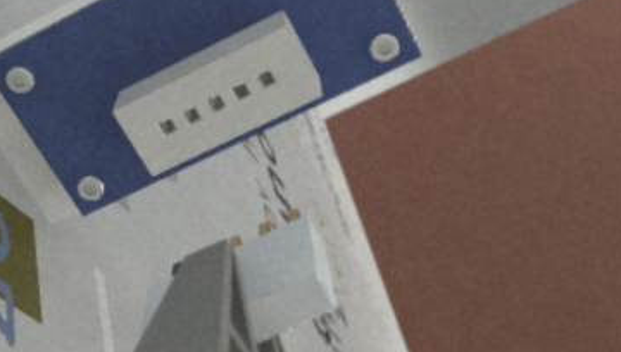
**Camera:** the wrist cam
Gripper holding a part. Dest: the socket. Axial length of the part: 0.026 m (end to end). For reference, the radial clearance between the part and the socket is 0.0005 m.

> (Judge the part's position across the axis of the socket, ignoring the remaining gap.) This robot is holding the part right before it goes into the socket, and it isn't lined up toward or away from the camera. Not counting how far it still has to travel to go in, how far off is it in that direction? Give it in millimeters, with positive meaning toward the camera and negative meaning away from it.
-10.9 mm

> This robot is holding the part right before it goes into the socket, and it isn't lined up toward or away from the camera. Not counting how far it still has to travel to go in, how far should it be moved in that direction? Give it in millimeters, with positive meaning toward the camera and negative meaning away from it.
+10.9 mm

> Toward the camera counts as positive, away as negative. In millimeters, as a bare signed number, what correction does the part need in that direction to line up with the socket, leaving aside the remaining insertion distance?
10.9

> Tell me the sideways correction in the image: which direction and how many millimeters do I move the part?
Left, 4.7 mm

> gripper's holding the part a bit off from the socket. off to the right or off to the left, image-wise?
to the right

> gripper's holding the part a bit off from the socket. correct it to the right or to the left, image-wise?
to the left

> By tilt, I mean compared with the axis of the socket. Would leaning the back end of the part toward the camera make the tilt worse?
Yes

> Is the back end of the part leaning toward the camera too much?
Yes
